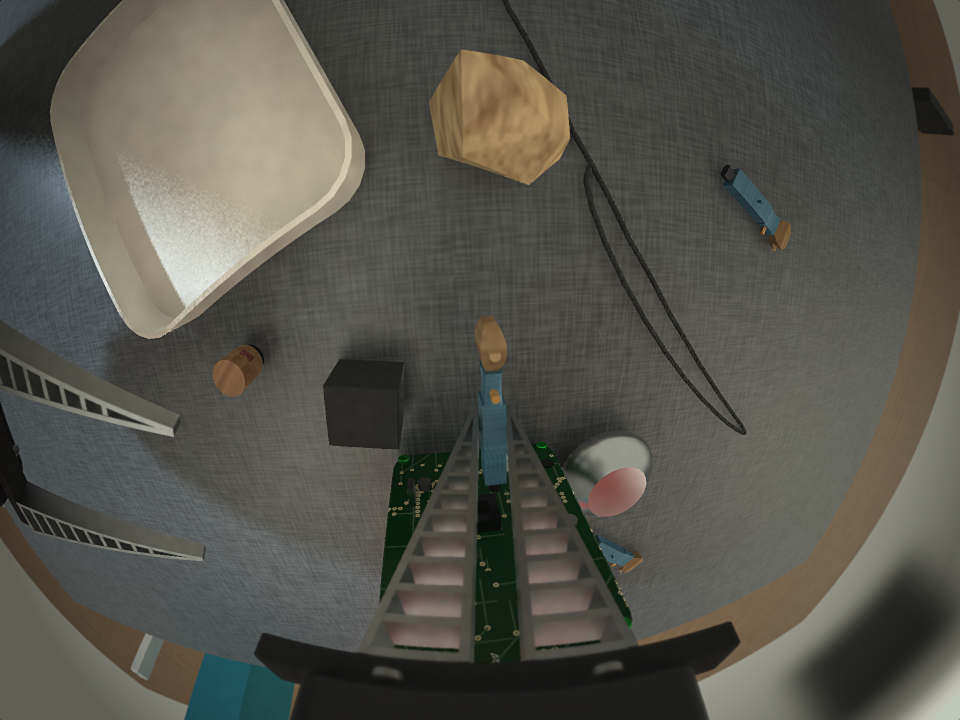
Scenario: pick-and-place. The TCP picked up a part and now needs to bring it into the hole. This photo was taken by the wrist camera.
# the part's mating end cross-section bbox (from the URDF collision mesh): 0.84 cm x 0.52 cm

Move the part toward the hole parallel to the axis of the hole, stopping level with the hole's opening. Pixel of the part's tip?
(494, 499)

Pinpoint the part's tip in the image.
(494, 485)

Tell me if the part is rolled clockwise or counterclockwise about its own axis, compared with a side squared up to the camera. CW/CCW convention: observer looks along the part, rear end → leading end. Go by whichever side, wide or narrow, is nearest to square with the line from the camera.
counterclockwise

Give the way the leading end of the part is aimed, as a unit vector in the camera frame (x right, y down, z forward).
[0.04, 0.93, 0.36]

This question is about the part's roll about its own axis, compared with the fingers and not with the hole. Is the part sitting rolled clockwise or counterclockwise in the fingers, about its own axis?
counterclockwise

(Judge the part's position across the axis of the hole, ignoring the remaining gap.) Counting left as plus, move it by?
5 mm

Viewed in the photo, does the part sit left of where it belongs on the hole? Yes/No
No

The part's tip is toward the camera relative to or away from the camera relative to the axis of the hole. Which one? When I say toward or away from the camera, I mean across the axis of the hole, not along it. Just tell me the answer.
away

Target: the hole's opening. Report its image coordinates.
(482, 507)

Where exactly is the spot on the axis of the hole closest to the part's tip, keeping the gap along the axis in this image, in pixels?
(482, 493)

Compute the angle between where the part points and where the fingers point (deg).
91

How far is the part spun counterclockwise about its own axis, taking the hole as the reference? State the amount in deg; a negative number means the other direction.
0

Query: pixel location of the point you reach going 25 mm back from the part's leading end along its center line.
(492, 433)

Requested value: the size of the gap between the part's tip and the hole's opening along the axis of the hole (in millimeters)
8

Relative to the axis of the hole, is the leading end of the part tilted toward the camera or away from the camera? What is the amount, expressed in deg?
0°
